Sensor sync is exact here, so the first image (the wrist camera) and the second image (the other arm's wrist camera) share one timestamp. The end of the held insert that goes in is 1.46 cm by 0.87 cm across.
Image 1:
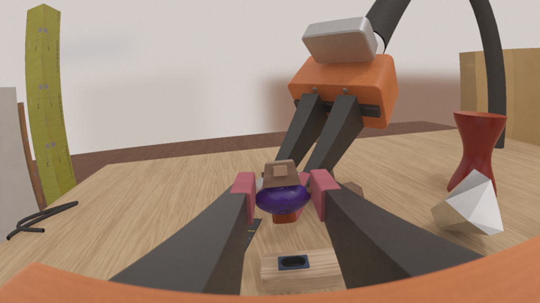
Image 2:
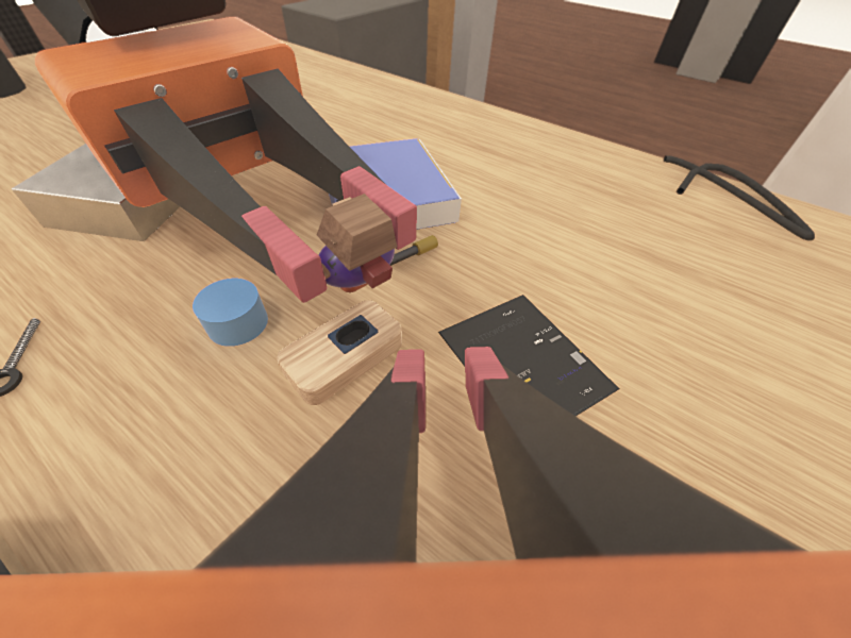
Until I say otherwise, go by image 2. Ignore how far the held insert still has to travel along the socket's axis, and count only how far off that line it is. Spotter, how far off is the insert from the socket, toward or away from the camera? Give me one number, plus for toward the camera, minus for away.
-1.6 mm
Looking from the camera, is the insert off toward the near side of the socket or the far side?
Far side
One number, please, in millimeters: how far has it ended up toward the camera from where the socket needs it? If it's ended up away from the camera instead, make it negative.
-1.6 mm
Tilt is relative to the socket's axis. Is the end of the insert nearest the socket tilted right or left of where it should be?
left
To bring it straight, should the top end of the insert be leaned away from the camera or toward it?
Lean it 8 degrees away from the camera.
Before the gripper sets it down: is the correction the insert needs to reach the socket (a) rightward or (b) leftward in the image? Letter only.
b
